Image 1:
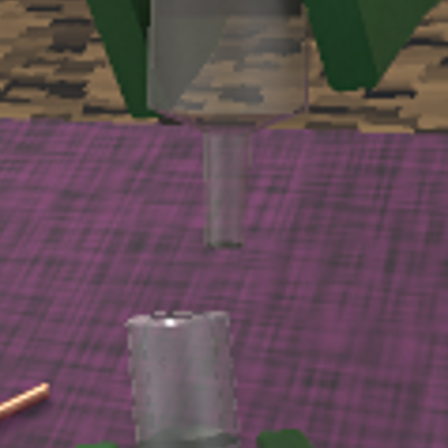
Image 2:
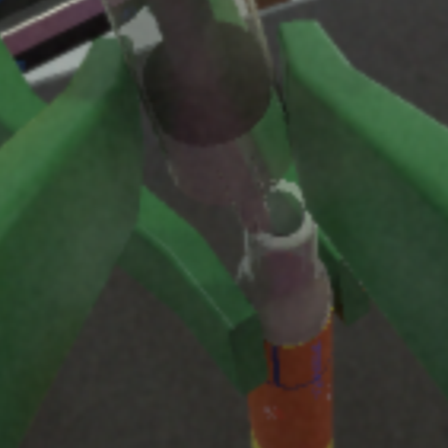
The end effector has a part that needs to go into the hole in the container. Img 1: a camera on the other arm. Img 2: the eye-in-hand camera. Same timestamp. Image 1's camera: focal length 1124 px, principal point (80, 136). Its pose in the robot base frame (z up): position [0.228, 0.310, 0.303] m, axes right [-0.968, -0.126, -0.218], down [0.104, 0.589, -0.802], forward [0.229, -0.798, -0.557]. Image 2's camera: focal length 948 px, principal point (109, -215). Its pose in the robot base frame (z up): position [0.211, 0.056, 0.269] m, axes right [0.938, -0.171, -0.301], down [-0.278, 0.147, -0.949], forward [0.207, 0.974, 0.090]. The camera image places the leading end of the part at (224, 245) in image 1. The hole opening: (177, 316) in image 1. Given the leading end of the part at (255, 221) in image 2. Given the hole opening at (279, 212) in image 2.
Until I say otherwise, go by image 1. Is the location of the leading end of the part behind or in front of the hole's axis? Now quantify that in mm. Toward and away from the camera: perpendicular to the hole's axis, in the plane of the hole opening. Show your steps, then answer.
Image 1: tip at (224, 245), hole at (177, 316)
Image 2: tip at (255, 221), hole at (279, 212)
Let g be the gap along the axis, d the offset away from image 1's camera, and s the offset to the right in image 1
s ≈ 6.4 mm
In image 1 it looks 8.1 mm out along the axis: 1.0 g + 0.09 d = 8.1
In image 2 it looks -1.2 mm out along the axis: 0.53 g - 0.72 d - 0.45 s = -1.2
Solving: g = 7.8 mm, d = 3.4 mm
=> 3.4 mm behind
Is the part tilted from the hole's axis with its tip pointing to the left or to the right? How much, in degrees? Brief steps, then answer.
Tip at (224, 245)
20 mm back along its center line: (228, 80)
If it were straight, that would be at (210, 82)
The difference has a component of 17.1 px to the right
At about 8.24 px/mm, that's 17.1 / 8.24 = 2.1 mm
Its rear end leans asin(2.1 / 20) = 6° that way, so its tip points to the left
=> 6 deg left
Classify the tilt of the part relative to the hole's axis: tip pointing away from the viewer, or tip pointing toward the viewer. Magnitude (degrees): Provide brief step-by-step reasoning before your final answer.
If it were straight, the part would be seen about 88° from end-on
It's seen about 79° from end-on
Its rear end leans 88 - 79 = 9° toward the viewer, so its tip points away from the viewer
=> 9 deg away
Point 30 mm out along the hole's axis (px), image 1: (156, 65)
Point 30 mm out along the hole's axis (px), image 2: (272, 94)
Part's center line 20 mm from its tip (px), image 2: (225, 132)
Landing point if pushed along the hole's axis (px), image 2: (258, 249)
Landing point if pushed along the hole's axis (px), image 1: (230, 309)
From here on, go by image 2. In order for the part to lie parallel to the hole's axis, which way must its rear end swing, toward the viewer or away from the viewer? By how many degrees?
5 deg toward
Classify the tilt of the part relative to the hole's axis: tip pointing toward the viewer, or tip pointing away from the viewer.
Toward
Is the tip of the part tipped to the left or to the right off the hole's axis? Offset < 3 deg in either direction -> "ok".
Right
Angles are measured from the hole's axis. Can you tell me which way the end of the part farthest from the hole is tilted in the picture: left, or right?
Left
